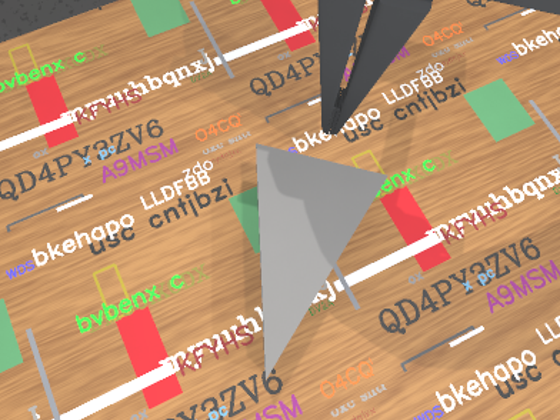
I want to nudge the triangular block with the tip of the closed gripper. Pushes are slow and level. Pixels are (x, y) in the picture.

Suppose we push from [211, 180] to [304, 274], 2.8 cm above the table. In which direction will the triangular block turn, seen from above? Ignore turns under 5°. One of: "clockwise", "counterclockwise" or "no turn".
counterclockwise
